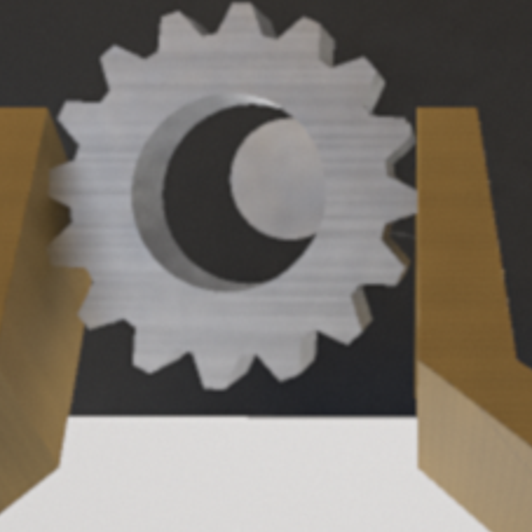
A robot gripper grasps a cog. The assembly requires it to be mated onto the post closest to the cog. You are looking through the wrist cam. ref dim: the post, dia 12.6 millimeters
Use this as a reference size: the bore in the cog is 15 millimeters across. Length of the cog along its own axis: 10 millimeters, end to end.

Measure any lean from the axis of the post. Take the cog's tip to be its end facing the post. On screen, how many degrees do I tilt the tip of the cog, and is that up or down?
3°, up
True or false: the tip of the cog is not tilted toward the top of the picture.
True
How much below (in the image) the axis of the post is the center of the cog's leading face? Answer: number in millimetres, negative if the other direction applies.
0.3
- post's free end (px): (290, 178)
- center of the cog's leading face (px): (250, 192)
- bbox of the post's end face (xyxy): [231, 119, 349, 238]
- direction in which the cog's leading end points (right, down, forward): [0.05, 0.15, 0.99]
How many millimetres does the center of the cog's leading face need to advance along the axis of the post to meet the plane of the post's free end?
Hard to tell from nearly end-on: probably 16 to 31 mm. A look from the side would help.
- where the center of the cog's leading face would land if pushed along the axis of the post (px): (289, 181)
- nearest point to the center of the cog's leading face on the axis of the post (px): (252, 189)
